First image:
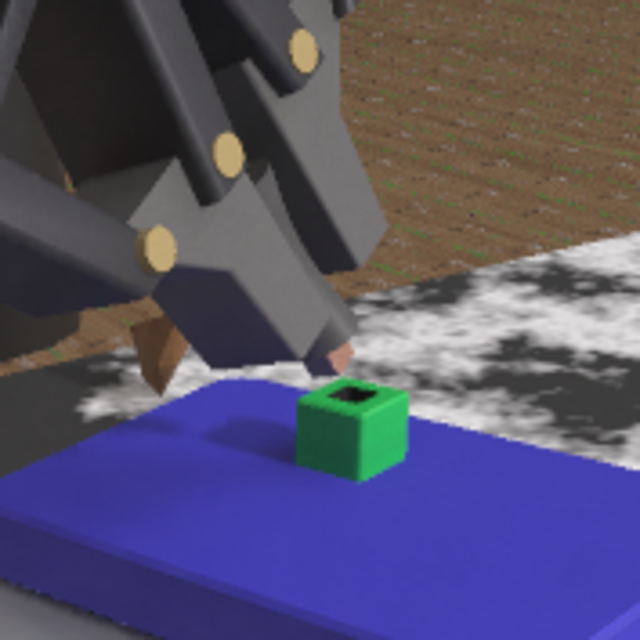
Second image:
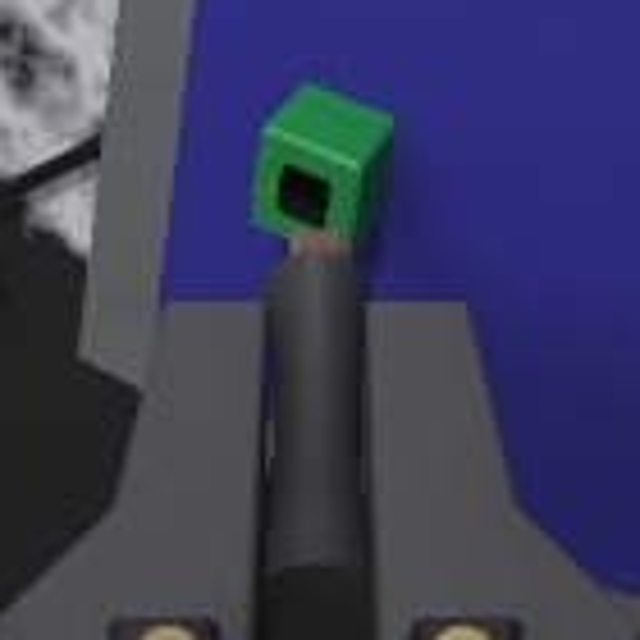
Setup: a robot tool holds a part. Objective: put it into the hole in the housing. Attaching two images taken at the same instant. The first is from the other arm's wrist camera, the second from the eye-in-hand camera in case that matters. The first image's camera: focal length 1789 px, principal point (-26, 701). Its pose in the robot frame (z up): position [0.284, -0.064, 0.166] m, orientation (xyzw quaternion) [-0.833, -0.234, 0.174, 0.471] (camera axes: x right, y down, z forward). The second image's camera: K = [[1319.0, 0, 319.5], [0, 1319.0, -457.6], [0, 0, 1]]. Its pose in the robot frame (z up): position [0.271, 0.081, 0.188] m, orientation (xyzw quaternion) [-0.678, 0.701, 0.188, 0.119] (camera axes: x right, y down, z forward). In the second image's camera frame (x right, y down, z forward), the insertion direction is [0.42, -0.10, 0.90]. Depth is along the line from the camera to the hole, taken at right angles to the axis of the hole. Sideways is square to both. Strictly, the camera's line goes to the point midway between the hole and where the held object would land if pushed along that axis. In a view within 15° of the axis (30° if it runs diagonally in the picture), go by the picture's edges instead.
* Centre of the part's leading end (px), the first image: (333, 365)
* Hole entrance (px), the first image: (352, 394)
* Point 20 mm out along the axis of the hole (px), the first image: (358, 234)
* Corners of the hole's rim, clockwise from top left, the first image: (323, 396), (347, 384), (381, 392), (357, 405)
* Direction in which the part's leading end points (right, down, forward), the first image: [0.55, 0.65, 0.52]
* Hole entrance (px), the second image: (303, 196)
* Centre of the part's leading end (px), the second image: (316, 247)
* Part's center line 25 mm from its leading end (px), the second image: (315, 569)
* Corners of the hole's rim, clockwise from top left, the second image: (282, 161), (332, 182), (324, 232), (275, 210)
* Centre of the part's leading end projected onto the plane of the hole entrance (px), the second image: (338, 216)
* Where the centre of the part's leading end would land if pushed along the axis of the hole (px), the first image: (332, 402)
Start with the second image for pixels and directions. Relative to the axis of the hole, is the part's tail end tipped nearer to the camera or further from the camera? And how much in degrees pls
Further, 3°
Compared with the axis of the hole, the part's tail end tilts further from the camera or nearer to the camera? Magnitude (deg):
Further, 3°
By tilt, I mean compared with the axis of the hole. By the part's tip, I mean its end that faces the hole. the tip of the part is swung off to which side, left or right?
left
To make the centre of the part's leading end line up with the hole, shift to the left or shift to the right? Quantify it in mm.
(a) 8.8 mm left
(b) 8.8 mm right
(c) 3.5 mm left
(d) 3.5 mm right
c
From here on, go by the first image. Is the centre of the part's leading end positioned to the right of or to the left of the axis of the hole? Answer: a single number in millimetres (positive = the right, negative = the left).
-2.5
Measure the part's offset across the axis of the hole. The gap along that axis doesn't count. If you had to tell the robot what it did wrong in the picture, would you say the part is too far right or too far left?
I'd say it's too far left.
